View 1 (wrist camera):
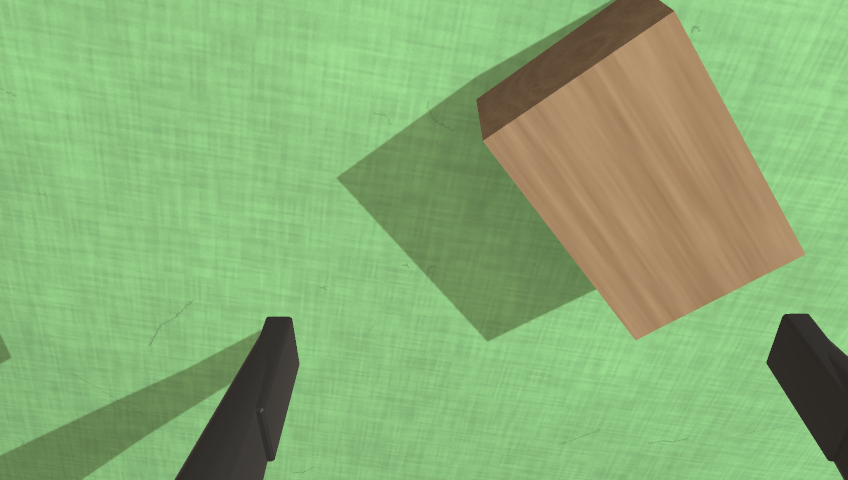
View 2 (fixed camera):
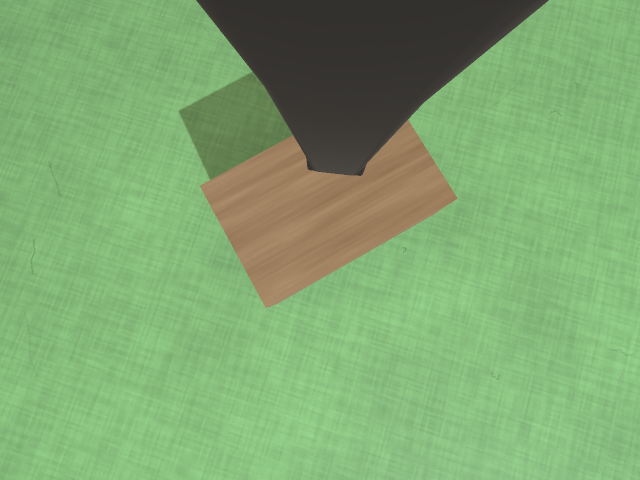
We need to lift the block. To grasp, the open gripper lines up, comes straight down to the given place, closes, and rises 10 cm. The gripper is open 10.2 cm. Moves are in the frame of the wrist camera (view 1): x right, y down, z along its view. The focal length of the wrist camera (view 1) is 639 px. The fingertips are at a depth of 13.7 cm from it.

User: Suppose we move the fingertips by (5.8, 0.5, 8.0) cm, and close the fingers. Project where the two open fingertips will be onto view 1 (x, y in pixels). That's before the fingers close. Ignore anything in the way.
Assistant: (512, 317) and (815, 316)

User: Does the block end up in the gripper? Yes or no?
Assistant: No

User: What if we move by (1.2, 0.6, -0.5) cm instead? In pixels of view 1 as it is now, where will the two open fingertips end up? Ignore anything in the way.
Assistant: (349, 374) and (843, 372)

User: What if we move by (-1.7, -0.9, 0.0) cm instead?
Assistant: (216, 299) and (691, 296)

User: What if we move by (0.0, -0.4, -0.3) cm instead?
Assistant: (293, 325) and (780, 323)

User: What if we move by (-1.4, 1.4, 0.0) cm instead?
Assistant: (230, 406) and (705, 405)
